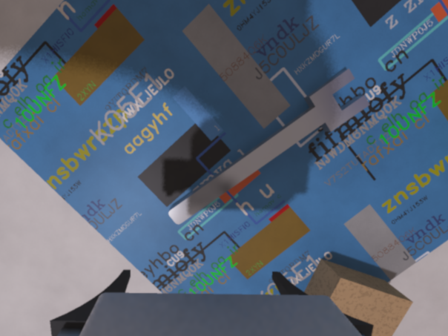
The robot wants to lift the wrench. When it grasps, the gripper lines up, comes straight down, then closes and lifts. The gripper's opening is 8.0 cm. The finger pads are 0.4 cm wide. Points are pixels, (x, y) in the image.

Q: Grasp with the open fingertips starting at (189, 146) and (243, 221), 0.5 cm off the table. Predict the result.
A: It's held firmly, and lifts cleanly.
